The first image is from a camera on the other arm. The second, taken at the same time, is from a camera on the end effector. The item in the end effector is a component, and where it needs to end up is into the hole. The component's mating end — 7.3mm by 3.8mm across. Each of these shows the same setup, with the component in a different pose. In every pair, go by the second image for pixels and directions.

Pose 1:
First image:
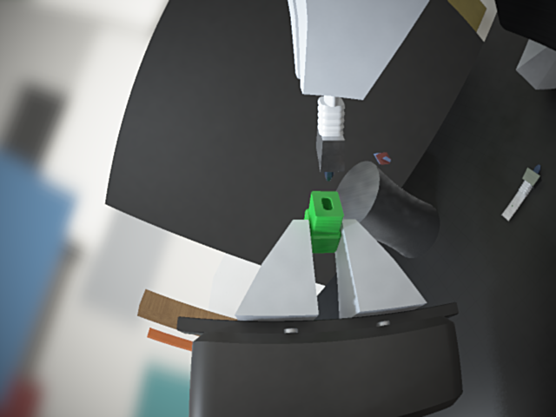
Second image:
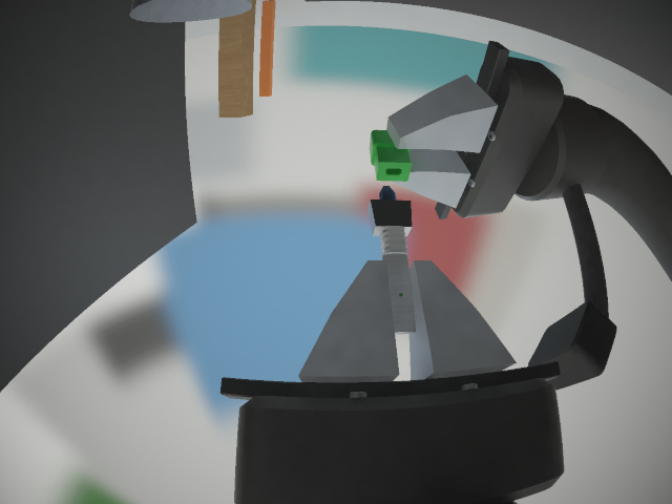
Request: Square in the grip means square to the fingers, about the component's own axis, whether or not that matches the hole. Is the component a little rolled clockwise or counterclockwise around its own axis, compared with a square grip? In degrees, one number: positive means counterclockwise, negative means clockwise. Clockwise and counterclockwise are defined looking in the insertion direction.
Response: -3
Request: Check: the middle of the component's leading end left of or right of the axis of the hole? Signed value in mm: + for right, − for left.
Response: -5
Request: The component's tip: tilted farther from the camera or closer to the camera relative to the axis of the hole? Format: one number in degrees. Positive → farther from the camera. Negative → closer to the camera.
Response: -6
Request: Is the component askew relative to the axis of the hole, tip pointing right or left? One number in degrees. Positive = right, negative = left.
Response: 1
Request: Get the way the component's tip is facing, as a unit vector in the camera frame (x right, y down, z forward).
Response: [-0.01, -0.90, 0.44]

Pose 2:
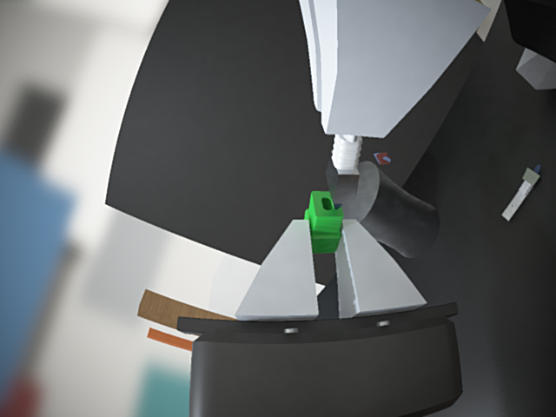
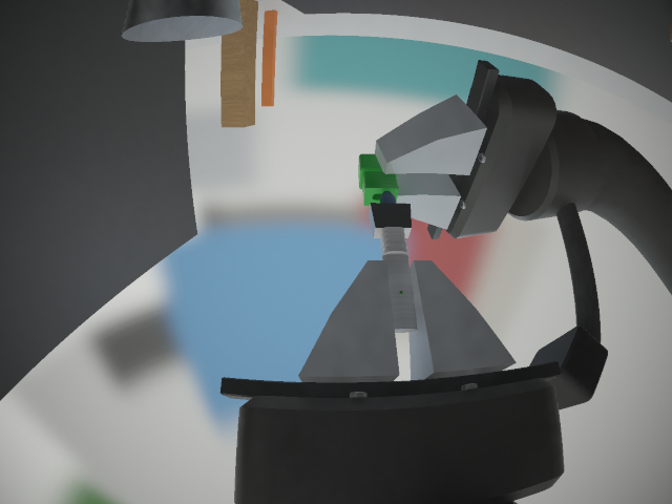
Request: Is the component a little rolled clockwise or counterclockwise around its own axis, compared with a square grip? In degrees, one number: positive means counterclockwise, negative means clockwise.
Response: 0
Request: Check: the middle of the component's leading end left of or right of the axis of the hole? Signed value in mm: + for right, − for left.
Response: 3
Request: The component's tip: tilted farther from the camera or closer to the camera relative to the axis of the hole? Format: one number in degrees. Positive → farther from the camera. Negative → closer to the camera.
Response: -1
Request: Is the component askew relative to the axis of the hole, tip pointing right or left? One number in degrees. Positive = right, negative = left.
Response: 0
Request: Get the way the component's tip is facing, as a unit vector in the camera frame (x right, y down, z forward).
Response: [0.01, -0.85, 0.53]

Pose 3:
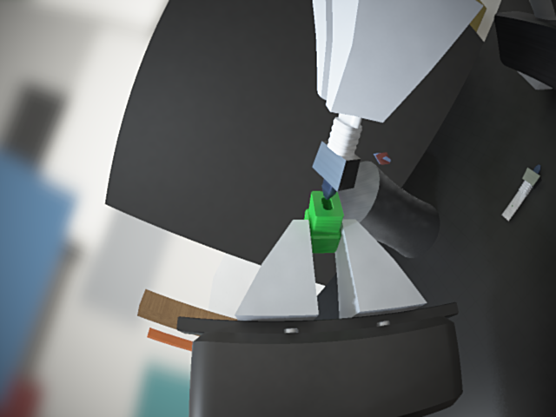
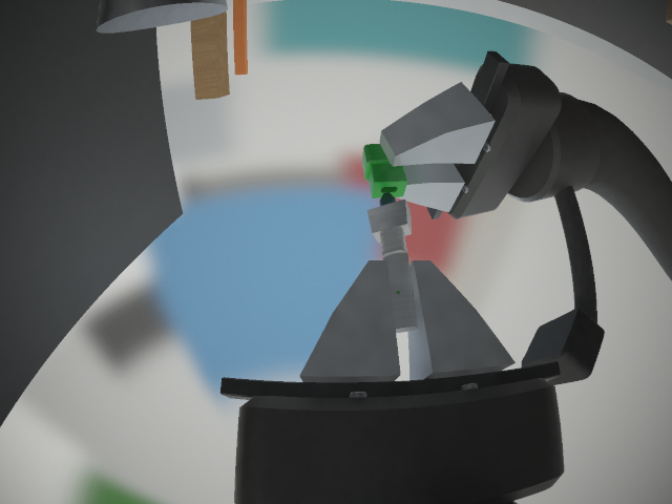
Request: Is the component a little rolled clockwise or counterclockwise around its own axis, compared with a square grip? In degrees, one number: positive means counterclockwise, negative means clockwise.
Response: 25
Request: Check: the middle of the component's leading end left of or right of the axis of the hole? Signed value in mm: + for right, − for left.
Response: -2
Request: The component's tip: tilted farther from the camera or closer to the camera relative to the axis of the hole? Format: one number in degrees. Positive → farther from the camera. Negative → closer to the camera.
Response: 8
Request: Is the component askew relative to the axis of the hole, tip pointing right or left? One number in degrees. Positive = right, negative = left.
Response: 3
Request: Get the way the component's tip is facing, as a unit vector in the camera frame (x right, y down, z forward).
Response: [0.01, -0.84, 0.55]

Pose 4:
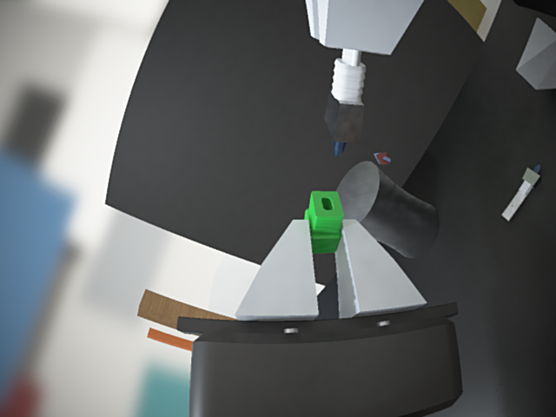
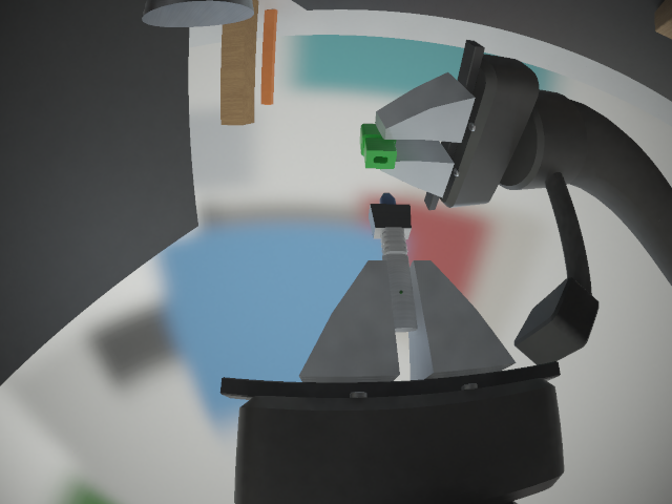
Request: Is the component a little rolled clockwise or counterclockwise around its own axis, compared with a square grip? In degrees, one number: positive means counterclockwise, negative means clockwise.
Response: 0
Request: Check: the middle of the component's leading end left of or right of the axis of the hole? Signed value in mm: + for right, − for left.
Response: 0
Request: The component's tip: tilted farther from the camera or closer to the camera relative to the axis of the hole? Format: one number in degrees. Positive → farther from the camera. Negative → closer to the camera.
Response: 0
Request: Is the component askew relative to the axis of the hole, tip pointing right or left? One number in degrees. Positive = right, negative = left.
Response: 0
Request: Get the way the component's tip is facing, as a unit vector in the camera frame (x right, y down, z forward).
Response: [0.01, -0.84, 0.55]
